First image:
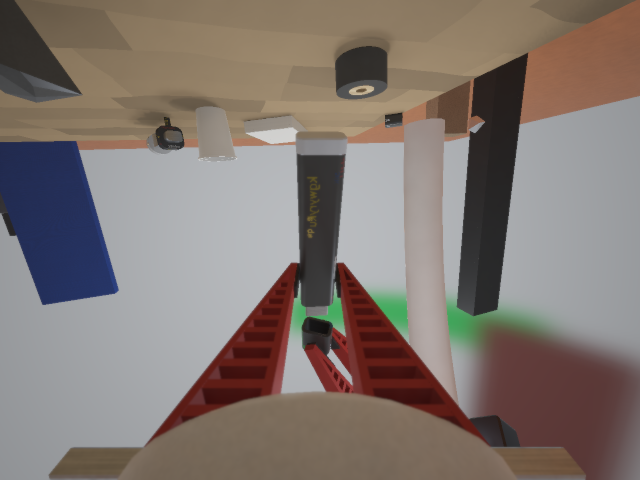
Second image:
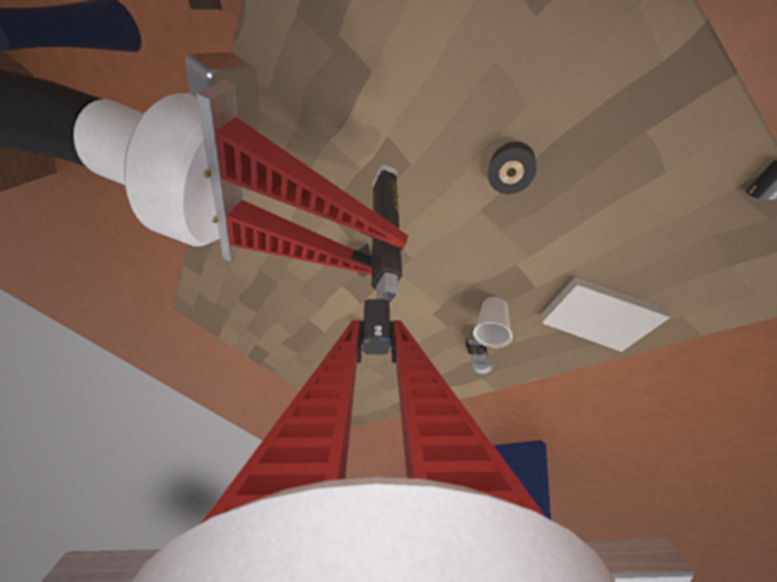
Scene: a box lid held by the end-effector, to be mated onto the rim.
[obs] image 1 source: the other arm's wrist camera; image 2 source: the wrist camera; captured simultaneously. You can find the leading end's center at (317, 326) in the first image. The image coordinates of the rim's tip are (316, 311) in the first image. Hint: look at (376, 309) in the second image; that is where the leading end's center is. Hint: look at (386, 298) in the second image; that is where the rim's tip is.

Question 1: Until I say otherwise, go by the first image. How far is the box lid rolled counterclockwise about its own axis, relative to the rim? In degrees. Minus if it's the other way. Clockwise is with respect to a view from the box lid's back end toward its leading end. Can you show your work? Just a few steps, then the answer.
Across its leading end, its midline runs from (303, 322) to (331, 330)
Matched to the rim, that would run from (302, 327) to (332, 325)
So it's rolled about 20° counterclockwise
Answer: 20
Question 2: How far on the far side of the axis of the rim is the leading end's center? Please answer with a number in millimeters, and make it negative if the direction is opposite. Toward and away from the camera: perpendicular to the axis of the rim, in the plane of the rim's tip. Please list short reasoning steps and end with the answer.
The first image: leading end at (317, 326), rim at (316, 311)
The second image: leading end at (376, 309), rim at (386, 298)
Let g be the gap along the axis, d the offset away from the first image's camera, and s the offset to the right in the first image
s ≈ 1.0 mm
In the first image it looks 10.9 mm out along the axis: 0.63 g - 0.78 d = 10.9
In the second image it looks 5.8 mm out along the axis: 0.83 g + 0.17 d - 0.53 s = 5.8
Solving: g = 9.0 mm, d = -6.7 mm
Answer: -6.7
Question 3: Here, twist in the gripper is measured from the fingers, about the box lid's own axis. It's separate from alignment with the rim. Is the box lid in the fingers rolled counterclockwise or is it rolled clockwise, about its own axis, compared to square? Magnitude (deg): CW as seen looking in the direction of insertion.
1° clockwise
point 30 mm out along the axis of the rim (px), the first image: (315, 335)
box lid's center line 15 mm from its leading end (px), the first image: (316, 338)
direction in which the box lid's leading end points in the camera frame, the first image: [0.02, -0.81, -0.58]
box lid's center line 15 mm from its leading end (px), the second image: (376, 332)
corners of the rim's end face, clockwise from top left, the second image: (385, 290), (399, 293), (387, 306), (375, 304)
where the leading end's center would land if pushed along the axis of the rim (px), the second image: (376, 296)
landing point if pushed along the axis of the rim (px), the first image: (317, 318)
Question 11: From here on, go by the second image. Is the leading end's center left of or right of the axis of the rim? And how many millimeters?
6.1 mm left
